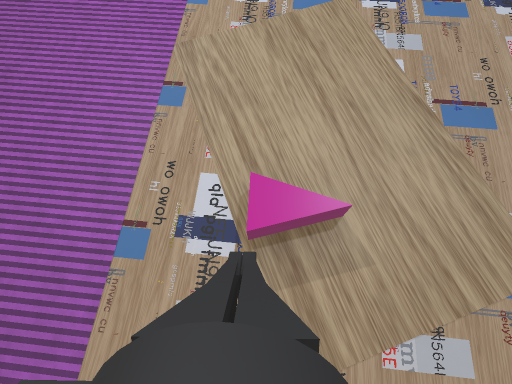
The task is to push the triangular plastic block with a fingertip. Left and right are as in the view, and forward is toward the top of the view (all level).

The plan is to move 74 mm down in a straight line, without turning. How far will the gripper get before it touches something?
All the way
